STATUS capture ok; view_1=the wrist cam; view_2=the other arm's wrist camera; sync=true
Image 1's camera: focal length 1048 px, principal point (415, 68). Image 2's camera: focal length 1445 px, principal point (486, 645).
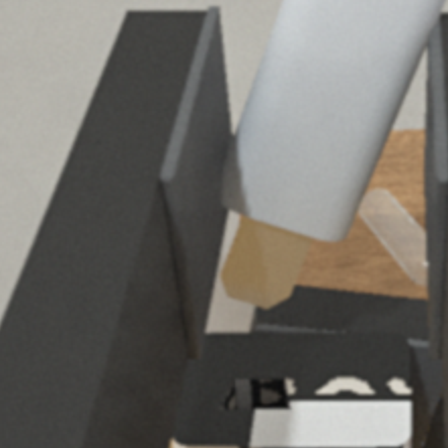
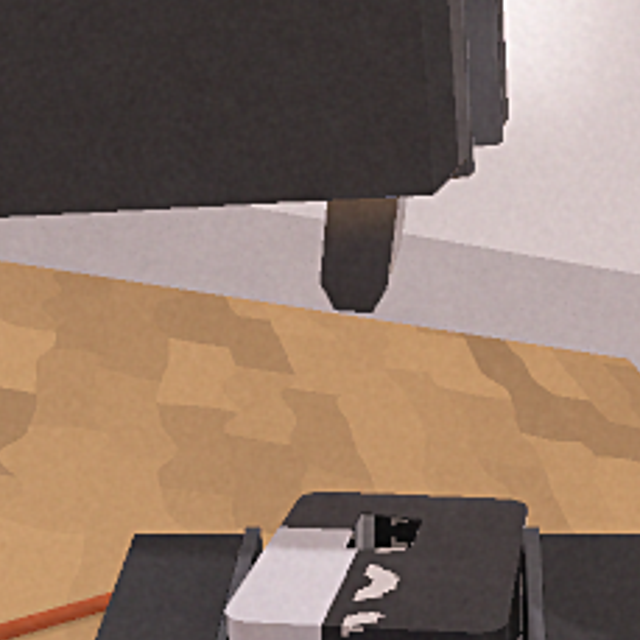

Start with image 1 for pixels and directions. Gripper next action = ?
Tilt the gripped component's rear end 22° to the left and 7° toward the viewer, pivoting on its tip. Move the gripped component 2 mm away from the viewer. Then guide it straight in.
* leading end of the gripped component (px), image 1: (248, 296)
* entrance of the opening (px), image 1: (258, 393)
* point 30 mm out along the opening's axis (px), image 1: (242, 204)
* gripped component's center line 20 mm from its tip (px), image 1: (305, 149)
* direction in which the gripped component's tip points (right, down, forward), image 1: [-0.37, 0.88, 0.31]
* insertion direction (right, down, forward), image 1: [-0.02, 0.86, 0.51]
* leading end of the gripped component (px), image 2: (358, 296)
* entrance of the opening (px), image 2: (384, 531)
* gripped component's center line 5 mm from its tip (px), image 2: (365, 235)
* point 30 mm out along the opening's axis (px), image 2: (380, 118)
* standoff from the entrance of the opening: 18 mm
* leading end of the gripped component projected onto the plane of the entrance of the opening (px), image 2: (362, 531)
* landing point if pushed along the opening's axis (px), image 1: (257, 403)
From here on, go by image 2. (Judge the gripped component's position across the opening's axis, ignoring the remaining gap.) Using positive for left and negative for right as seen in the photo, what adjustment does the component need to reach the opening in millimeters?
-2 mm
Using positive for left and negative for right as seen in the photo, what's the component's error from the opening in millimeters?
+2 mm
